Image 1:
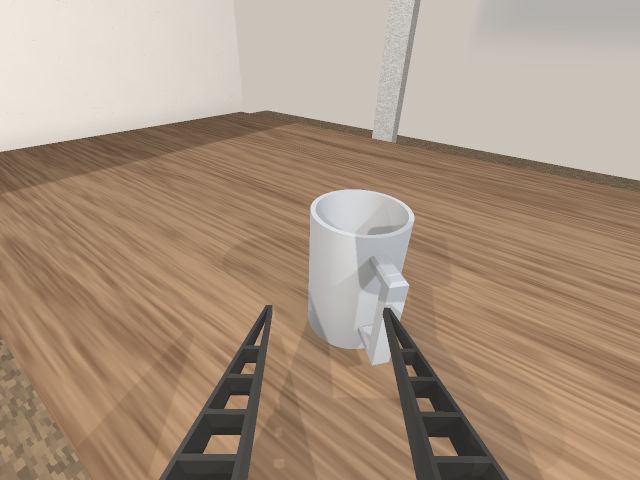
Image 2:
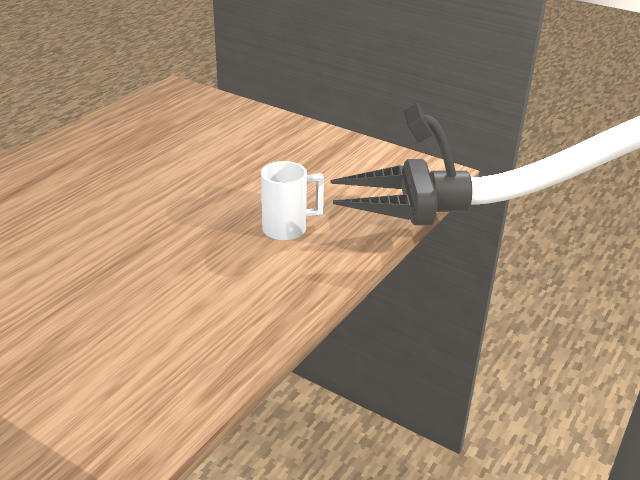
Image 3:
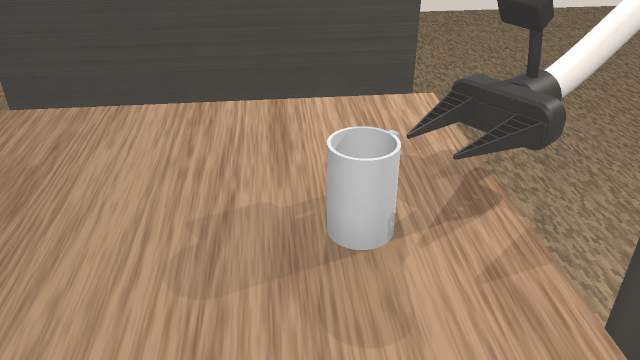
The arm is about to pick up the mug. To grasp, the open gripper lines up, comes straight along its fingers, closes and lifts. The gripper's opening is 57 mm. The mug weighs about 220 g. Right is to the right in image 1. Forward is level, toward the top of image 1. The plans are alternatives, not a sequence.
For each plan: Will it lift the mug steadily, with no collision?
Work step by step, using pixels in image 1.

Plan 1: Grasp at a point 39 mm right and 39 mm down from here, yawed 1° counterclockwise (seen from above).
Open fingertips: (342, 358) and (438, 358)
Their height above the table: 43 mm
Way in: clear.
Between the pads: nothing. They close 11 mm short of it.
Answer: No.

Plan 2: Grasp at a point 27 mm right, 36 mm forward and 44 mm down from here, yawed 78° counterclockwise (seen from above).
Open fingertips: (358, 350) and (365, 289)
Their height above the table: 38 mm
Way in: a finger hits the mug at (395, 293).
Answer: No.

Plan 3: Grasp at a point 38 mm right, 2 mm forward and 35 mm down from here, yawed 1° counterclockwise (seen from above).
Open fingertips: (341, 350) and (438, 351)
Their height above the table: 47 mm
Way in: clear.
Between the pads: nothing. They close 9 mm short of it.
Answer: No.

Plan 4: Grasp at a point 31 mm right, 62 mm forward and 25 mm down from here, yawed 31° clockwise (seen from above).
Open fingertips: (331, 258) and (403, 285)
Their height above the table: 57 mm
Way in: a finger hits the mug at (383, 323).
Answer: No.
